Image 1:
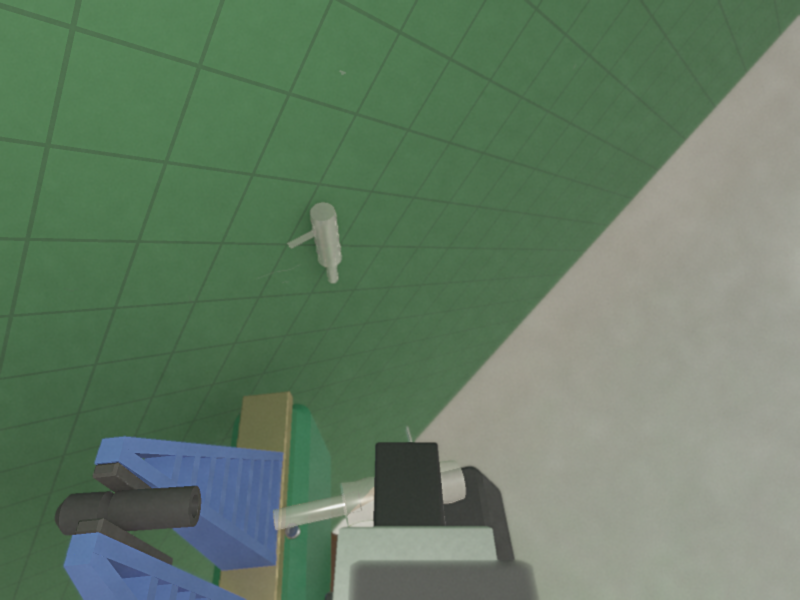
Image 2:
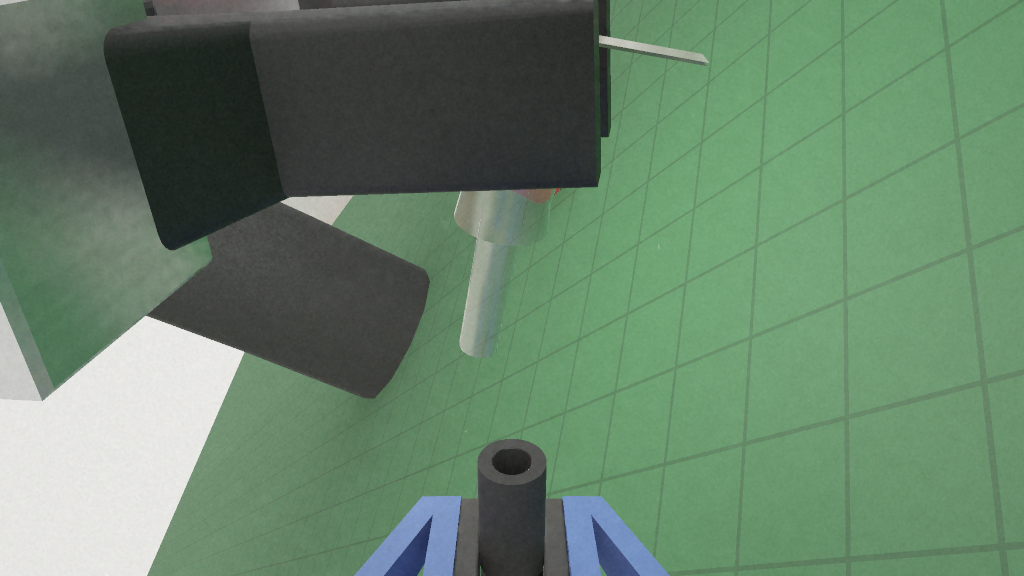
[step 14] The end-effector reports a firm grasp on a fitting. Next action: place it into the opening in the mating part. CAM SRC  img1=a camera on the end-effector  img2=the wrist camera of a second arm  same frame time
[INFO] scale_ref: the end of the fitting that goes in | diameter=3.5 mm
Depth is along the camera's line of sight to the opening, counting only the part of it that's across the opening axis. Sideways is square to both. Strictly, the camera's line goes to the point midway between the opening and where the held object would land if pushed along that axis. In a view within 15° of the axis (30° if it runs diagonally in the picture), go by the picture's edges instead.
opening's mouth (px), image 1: [195, 505]
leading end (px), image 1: [274, 520]
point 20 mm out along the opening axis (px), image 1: [304, 498]
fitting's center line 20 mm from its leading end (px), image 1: [380, 496]
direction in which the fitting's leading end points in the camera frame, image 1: [-0.97, 0.13, -0.22]
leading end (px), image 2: [478, 346]
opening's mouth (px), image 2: [511, 461]
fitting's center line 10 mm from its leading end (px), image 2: [495, 252]
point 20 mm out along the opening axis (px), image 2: [511, 286]
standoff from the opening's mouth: 14.5 mm
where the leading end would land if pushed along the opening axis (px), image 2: [481, 469]
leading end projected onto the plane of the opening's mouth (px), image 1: [194, 525]
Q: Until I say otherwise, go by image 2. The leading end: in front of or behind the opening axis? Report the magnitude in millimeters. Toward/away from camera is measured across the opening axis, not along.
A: 1.1 mm in front
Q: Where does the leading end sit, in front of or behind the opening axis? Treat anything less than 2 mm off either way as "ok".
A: ok
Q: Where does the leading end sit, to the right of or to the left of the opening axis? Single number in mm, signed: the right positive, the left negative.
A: -3.1
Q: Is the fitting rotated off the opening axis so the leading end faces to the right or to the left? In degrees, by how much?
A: 10° left
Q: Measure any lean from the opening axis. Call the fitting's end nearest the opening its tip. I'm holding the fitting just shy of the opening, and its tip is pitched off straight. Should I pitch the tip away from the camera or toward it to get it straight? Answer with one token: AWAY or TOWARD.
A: TOWARD
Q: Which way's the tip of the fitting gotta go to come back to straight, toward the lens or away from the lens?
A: Toward
